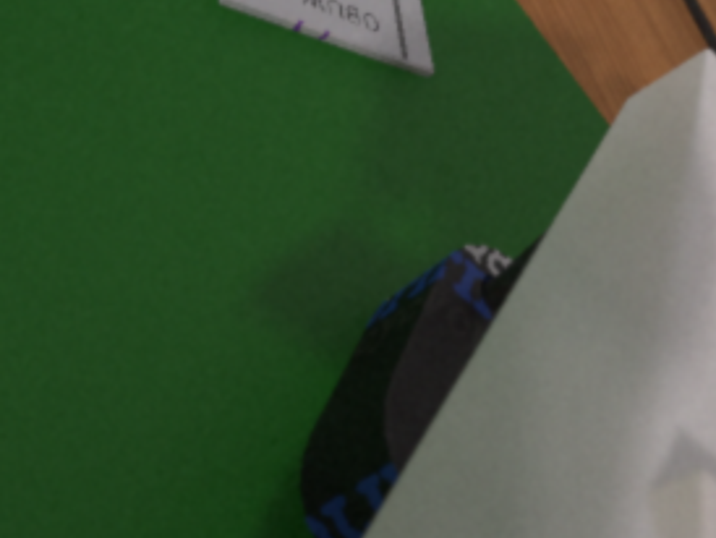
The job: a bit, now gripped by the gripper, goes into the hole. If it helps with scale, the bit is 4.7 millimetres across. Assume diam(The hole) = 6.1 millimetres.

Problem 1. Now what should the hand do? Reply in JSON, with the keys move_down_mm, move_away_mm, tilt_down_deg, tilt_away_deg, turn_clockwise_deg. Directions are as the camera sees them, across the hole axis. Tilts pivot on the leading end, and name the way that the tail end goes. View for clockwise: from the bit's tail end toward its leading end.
{"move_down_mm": -0.7, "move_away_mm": 3.8, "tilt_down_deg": 6, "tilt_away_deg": -4, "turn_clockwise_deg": 0}
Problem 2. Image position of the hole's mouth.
(495, 291)
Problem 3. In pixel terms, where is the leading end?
(490, 300)
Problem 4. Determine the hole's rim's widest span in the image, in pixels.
38
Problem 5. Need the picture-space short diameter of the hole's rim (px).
24
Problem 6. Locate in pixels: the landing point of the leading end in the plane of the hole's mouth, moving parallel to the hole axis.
(484, 304)
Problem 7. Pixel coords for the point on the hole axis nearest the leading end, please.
(501, 287)
